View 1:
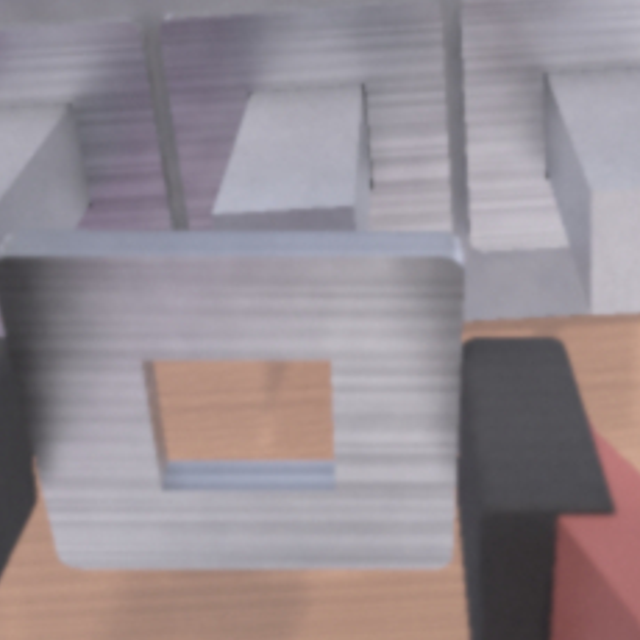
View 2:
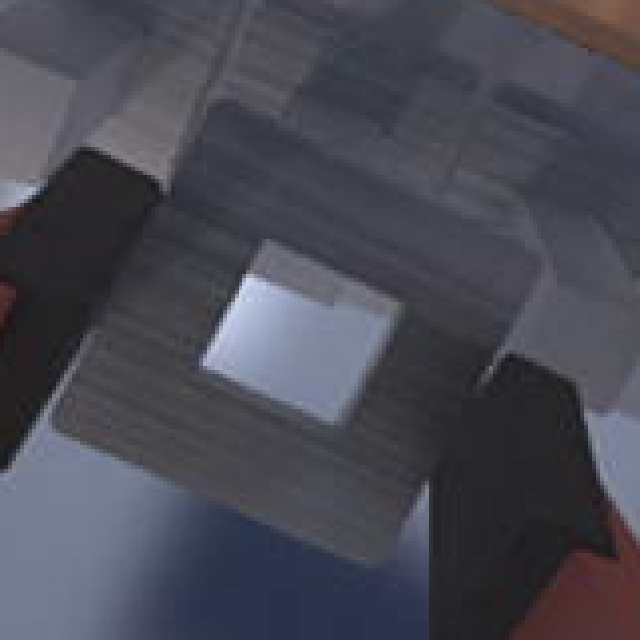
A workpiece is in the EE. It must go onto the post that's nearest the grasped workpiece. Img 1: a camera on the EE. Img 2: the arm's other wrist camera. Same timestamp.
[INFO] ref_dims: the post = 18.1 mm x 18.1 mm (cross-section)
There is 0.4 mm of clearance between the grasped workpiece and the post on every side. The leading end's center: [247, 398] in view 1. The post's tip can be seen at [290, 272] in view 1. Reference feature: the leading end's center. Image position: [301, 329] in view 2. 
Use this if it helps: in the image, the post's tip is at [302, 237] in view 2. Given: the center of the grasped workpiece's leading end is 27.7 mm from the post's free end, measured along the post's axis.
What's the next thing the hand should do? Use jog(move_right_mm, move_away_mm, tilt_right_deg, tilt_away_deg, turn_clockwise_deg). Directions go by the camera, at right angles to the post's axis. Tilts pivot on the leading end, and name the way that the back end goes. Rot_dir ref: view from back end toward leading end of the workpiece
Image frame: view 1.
jog(2.3, -0.6, -2, -9, -4)
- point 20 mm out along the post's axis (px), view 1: [275, 357]
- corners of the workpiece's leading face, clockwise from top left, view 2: [220, 87], [541, 250], [376, 552], [52, 411]
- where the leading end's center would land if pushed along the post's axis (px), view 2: [317, 243]
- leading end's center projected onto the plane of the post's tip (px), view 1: [271, 273]
